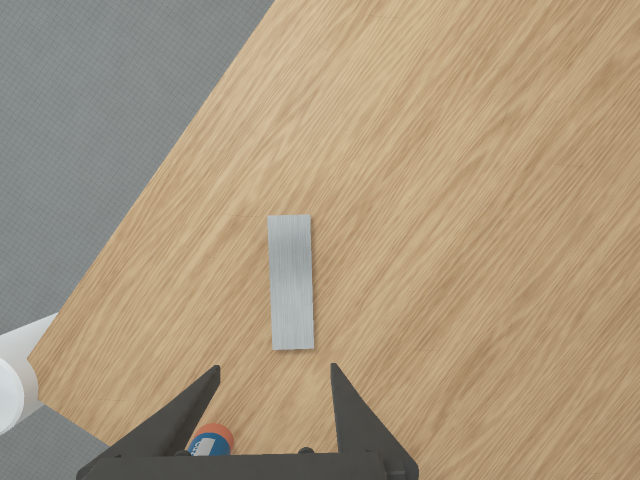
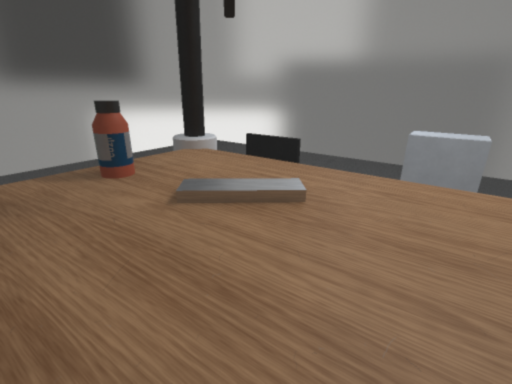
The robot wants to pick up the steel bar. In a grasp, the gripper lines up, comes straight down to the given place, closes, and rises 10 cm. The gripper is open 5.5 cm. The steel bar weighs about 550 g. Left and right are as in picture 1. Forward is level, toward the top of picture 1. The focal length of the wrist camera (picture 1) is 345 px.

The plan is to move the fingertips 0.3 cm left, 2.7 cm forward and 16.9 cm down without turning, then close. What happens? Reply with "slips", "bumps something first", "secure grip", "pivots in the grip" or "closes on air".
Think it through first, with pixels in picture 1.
Open fingertips: (262, 265) and (318, 264)
Their height above the table: 0.5 cm
Way in: clear.
The fingers overlap it by 0.8 cm from their tips.
Width at the pads: 4.0 cm
Once gripped, the pads press on it head-on.
Weight: about 550 g
Center of mass: (291, 281), 1.6 cm horizontally from the middle of where it's gripped
The pads can hold that.
Answer: secure grip
